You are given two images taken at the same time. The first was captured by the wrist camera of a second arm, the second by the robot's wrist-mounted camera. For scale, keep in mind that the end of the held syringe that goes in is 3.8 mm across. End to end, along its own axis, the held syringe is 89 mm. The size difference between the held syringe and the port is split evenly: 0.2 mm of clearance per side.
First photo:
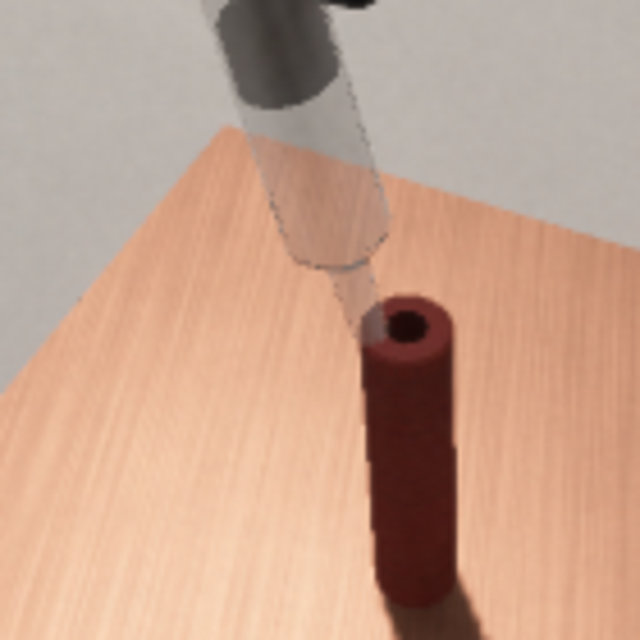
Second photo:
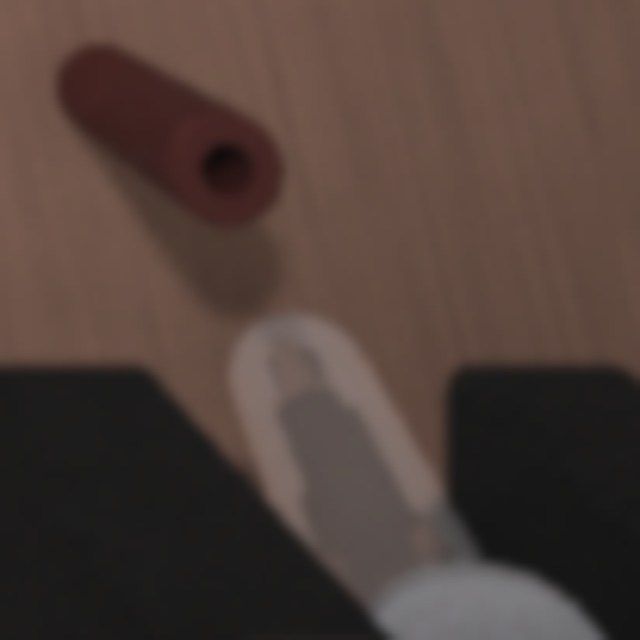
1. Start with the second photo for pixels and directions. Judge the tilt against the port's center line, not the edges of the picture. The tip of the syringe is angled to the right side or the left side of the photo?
It is angled to the right side.
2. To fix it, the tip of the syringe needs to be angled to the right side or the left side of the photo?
It needs to be angled to the left side.
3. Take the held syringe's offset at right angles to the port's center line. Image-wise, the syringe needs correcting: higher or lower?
Higher
